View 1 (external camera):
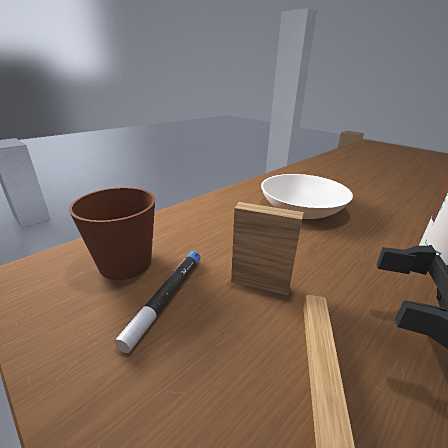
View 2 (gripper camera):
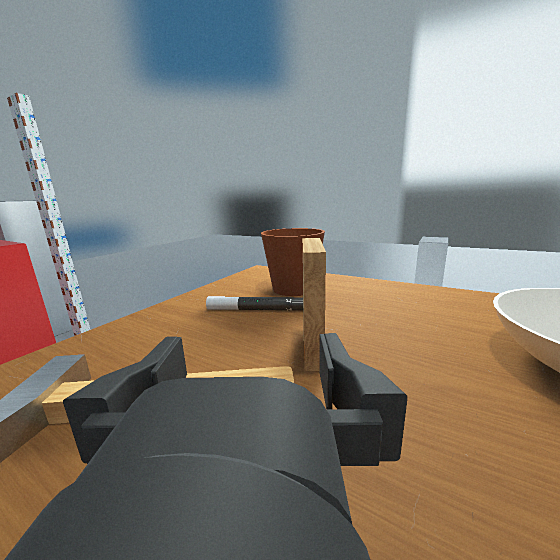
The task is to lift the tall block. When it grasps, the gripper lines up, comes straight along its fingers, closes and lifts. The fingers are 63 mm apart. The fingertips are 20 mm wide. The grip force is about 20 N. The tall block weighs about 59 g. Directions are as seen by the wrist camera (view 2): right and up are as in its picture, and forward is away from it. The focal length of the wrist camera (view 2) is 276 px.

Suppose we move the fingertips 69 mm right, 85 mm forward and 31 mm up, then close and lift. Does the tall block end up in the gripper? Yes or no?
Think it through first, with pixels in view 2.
Open fingertips: (310, 286) and (392, 284)
Their height above the table: 66 mm
Way in: a finger hits the tall block at (312, 305).
Answer: No
